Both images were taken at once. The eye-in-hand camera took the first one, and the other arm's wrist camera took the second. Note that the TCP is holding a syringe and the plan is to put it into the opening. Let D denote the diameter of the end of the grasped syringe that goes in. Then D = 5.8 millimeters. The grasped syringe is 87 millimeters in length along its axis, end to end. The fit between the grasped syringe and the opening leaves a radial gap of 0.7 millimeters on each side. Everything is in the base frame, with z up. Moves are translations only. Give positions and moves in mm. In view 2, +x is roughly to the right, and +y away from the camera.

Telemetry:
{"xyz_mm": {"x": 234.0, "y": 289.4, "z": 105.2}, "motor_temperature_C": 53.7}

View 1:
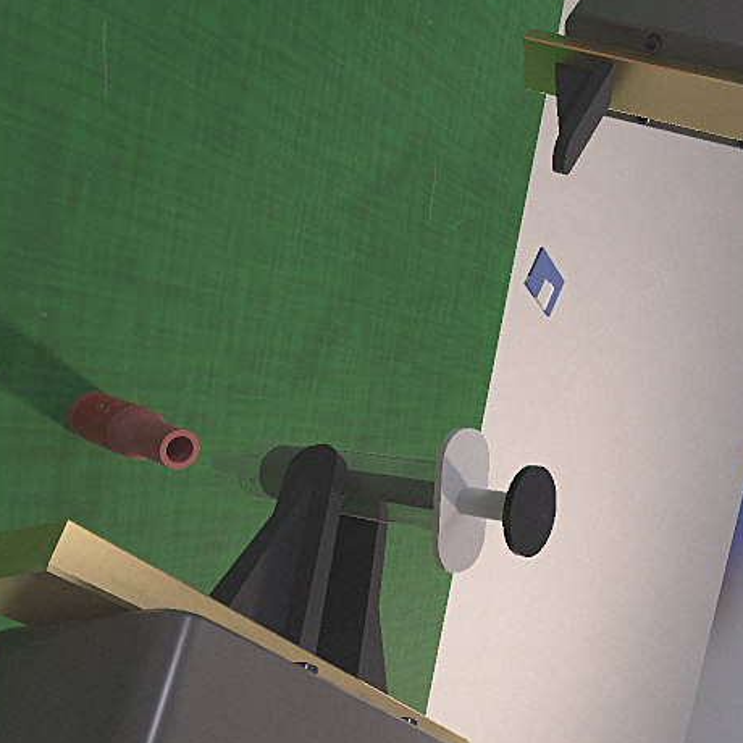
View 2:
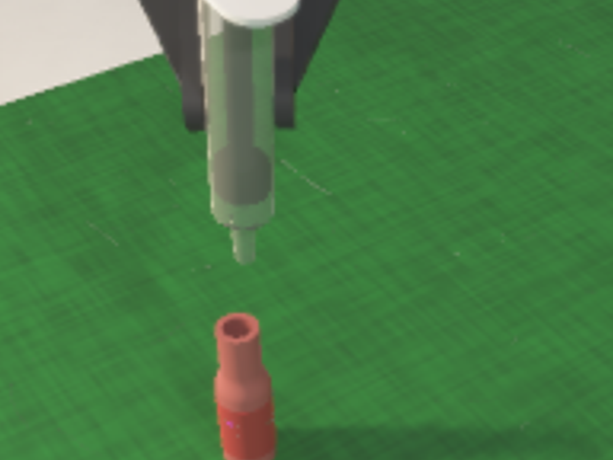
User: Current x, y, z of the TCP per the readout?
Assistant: {"x": 234.0, "y": 289.4, "z": 105.2}

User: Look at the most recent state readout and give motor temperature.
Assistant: 53.7 C
